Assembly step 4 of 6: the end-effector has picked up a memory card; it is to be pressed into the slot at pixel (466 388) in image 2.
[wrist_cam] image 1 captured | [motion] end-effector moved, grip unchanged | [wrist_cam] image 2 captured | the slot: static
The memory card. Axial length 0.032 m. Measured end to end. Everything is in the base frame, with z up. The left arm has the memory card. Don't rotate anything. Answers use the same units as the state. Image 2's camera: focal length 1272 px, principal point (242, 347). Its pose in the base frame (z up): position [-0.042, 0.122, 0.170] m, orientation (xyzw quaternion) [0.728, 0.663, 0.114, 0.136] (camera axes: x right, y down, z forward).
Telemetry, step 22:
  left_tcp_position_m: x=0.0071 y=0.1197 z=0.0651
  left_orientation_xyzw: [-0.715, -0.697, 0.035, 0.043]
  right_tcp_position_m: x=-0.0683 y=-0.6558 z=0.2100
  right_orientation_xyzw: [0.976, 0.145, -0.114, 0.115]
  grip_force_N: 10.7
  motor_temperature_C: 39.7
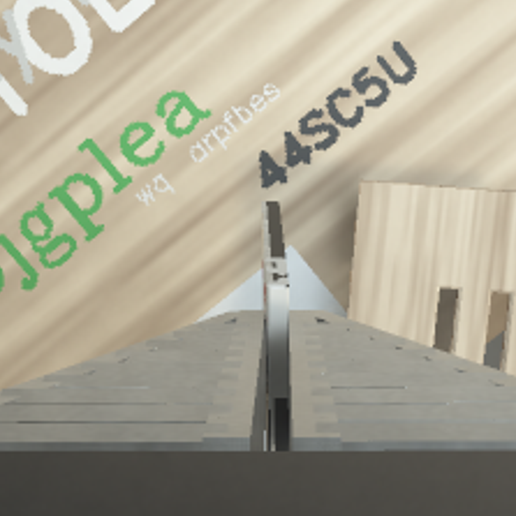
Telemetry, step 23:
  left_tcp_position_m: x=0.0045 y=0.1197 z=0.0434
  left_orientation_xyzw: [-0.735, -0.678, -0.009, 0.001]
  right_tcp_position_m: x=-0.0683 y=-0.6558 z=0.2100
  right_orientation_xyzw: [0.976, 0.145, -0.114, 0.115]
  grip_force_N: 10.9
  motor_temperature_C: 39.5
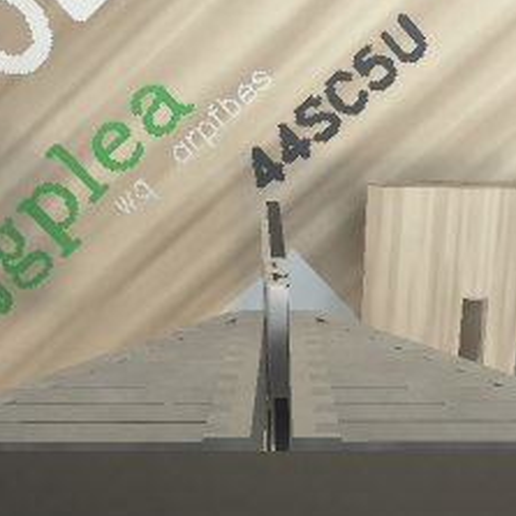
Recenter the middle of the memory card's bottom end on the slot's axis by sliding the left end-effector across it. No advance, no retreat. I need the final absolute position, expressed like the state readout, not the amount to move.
x=0.0226 y=0.1443 z=0.0434
